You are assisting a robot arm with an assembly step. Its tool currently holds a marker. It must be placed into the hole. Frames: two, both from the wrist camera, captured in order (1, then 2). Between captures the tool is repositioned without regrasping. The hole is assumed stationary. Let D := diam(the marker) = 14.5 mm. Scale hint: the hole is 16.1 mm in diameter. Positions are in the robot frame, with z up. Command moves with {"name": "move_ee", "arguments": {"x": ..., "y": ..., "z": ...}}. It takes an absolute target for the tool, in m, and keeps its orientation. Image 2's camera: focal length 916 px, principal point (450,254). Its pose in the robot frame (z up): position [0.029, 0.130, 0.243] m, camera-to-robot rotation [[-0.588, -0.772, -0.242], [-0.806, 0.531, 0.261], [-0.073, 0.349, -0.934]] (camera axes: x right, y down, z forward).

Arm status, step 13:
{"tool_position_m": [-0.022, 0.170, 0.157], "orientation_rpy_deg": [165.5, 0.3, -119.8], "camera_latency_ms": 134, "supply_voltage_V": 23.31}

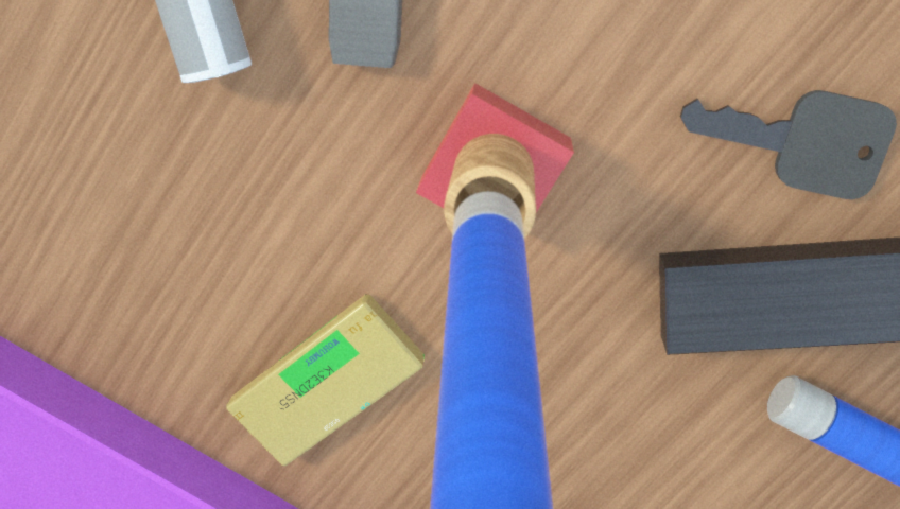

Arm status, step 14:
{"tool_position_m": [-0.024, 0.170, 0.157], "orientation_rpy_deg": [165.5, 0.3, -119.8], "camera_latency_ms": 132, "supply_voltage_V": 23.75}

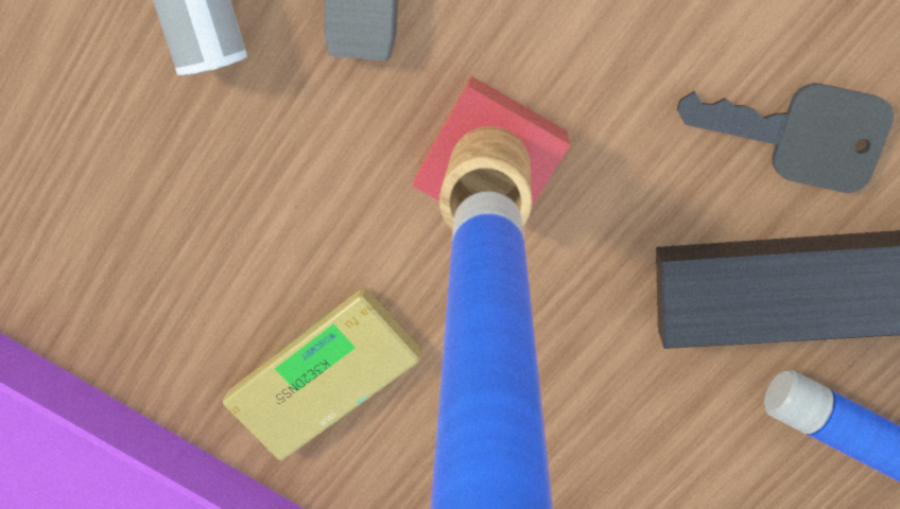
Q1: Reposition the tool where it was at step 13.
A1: {"name": "move_ee", "arguments": {"x": -0.022, "y": 0.170, "z": 0.157}}
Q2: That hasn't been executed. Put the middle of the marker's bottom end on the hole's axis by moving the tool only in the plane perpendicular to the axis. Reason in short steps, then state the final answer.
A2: Now at [-0.024, 0.170, 0.157]
Move by [0.001, 0.000, 0.000]
x: -0.024 + 0.001 = -0.023
y: 0.170 + 0.000 = 0.170
z: 0.157 + 0.000 = 0.157
So: {"name": "move_ee", "arguments": {"x": -0.023, "y": 0.170, "z": 0.157}}
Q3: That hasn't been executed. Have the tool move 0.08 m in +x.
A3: {"name": "move_ee", "arguments": {"x": 0.056, "y": 0.170, "z": 0.157}}
